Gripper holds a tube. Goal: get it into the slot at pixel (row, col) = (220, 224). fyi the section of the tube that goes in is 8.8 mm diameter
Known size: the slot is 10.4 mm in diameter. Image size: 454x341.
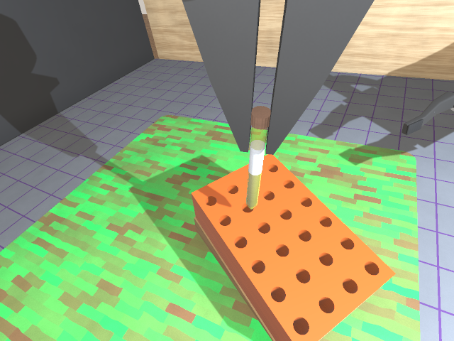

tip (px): [251, 208]
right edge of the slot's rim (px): [231, 220]
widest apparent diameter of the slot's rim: 12 px
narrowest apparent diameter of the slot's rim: 11 px
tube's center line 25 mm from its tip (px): [253, 189]
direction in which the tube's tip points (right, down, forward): [0.01, 0.64, 0.77]
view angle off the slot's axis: 29.8°
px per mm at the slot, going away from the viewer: 1.1
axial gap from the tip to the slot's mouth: 17 mm
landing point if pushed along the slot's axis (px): [249, 218]
